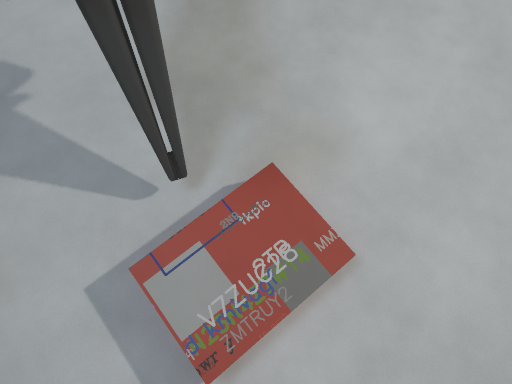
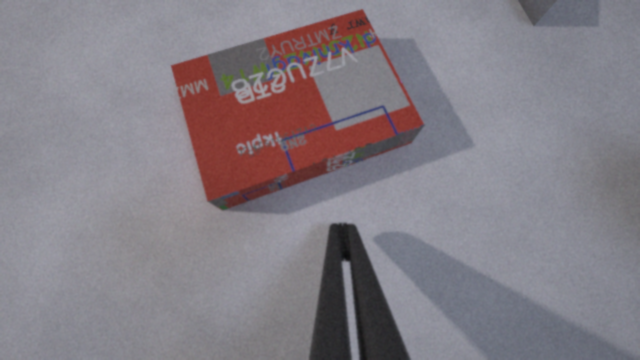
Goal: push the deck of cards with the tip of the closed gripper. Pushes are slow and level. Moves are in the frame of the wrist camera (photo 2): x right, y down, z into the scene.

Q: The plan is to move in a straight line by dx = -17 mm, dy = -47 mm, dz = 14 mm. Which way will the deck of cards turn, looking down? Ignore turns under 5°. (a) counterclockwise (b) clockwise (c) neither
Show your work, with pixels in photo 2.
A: The push goes from (342, 227) to (302, 121).
In photo 2, it goes mostly up.
The center of mass is at (295, 105). Projected to the push's height, it's at (294, 101).
The push's line passes through the center of mass.
Pushing up, through the center of mass, slides it with almost no turn.
Answer: c
